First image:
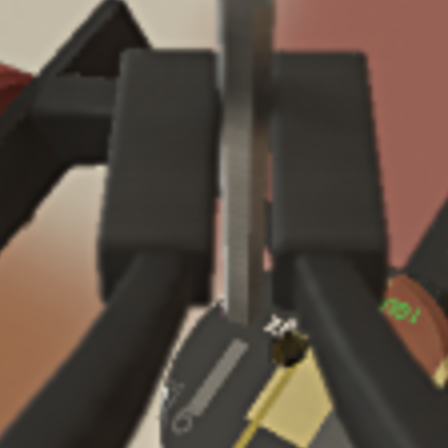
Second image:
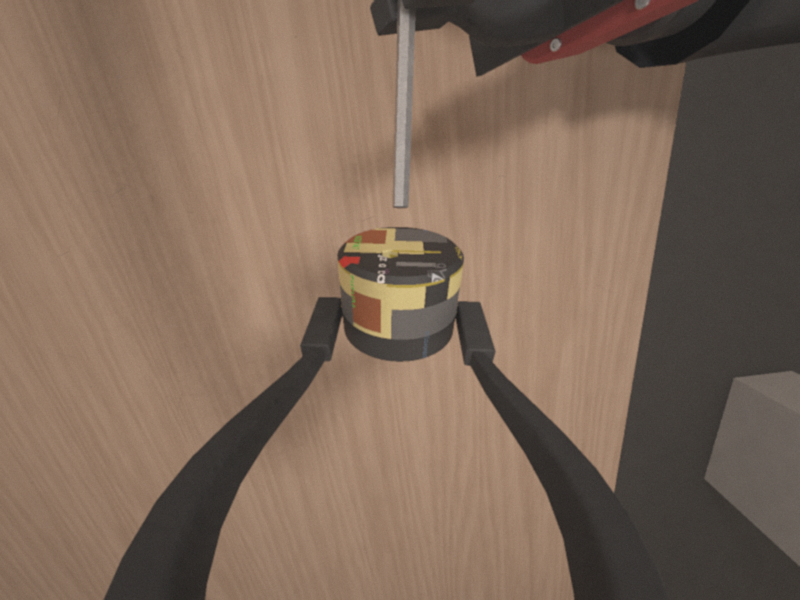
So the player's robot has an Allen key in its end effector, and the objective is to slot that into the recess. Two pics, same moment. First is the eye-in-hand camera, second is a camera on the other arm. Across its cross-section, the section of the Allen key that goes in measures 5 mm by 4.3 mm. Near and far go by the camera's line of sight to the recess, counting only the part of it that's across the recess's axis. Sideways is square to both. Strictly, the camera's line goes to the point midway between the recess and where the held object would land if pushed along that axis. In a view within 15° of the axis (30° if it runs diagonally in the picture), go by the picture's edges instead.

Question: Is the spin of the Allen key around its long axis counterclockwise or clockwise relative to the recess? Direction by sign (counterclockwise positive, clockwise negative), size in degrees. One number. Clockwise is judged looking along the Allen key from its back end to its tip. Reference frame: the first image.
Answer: 18.0
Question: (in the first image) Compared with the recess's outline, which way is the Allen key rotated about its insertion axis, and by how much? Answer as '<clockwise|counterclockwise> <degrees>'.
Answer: counterclockwise 18.0
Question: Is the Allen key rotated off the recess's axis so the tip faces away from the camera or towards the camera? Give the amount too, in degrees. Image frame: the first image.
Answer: 21.2° away
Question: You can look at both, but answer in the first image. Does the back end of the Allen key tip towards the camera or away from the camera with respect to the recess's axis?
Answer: Towards
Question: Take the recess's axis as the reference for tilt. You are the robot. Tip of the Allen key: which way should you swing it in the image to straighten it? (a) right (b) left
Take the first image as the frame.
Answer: a
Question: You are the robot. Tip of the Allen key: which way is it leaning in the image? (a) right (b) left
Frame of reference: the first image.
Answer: b
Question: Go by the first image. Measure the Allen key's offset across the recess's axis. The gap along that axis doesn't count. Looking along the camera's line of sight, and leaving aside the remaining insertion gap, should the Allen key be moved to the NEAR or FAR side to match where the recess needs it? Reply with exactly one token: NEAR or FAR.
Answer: FAR
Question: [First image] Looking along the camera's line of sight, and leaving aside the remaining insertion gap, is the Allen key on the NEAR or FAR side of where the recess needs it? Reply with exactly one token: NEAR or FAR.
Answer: NEAR
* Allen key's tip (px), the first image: [242, 308]
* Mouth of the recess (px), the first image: [289, 348]
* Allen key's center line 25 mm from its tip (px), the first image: [243, 232]
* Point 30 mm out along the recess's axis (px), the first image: [215, 222]
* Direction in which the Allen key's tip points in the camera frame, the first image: [-0.02, 0.51, 0.86]
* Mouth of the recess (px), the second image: [390, 253]
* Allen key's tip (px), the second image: [400, 207]
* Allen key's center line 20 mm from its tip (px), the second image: [402, 135]
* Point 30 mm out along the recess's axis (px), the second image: [391, 152]
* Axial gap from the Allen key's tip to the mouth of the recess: 15 mm
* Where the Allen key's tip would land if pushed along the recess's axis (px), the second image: [399, 253]
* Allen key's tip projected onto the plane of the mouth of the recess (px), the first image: [278, 366]
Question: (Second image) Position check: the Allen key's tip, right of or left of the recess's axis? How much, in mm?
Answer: 3 mm right
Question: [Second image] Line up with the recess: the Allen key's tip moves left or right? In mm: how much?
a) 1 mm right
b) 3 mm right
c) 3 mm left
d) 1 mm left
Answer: c
